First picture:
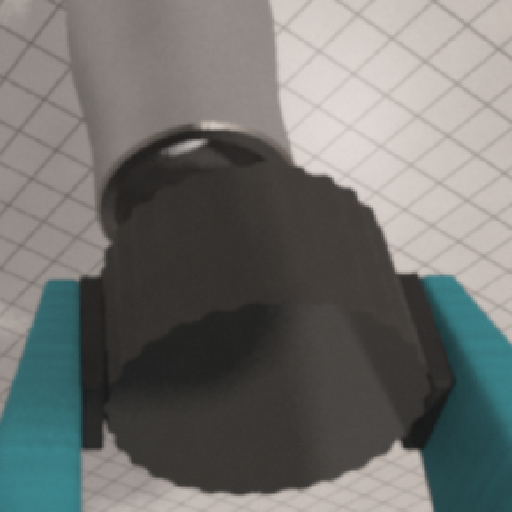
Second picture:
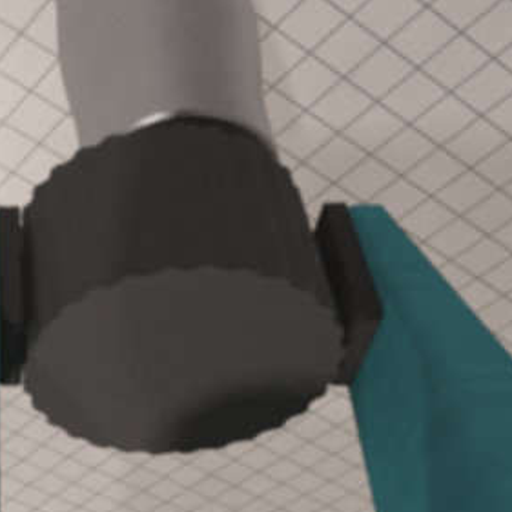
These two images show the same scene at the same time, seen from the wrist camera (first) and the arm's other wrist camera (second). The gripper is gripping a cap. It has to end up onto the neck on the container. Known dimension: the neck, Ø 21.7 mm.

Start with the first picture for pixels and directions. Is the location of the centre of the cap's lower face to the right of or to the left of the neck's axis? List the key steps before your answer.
Leading end at (239, 274), neck at (196, 205)
Gap along the axis ≈ 8.6 mm
Pushed straight on, it lands at (228, 216)
Its miss has a component of 29.3 px to the right
Scale that way ≈ 9.47 px/mm
Offset = 29.3 / 9.47 = 3.1 mm
So: right
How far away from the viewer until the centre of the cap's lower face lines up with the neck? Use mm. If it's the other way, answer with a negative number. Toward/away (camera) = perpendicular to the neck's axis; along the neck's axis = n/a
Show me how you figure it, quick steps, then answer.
The first picture: leading end at (239, 274), neck at (196, 205)
The second picture: leading end at (156, 232), neck at (180, 192)
Let g be the gap along the axis, d the offset away from the first picture's camera, and s the offset to the right in the first picture
s ≈ 3.1 mm
In the first picture it looks 7.8 mm out along the axis: 0.7 g + 0.71 d - 0.01 s = 7.8
In the second picture it looks 3.6 mm out along the axis: 0.66 g - 0.75 d - 0.01 s = 3.6
Solving: g = 8.5 mm, d = 2.6 mm
So: -2.6
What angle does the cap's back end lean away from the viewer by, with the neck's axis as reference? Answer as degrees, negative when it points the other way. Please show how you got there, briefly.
If it were straight, the cap would be seen about 49° from end-on
It's seen about 45° from end-on
Its back end leans 49 - 45 = 4° toward the viewer, so its leading end points away from the viewer
So: -4
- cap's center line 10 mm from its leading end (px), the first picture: (251, 347)
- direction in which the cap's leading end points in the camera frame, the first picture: [0.04, -0.75, 0.66]
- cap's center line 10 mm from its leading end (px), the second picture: (168, 307)
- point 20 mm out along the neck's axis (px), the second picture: (203, 327)
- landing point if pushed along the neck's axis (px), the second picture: (149, 179)
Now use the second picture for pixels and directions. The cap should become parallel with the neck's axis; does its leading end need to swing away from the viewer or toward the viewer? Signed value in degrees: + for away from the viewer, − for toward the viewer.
4
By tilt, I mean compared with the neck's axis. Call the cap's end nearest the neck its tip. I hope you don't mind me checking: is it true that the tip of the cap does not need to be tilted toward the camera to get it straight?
Yes
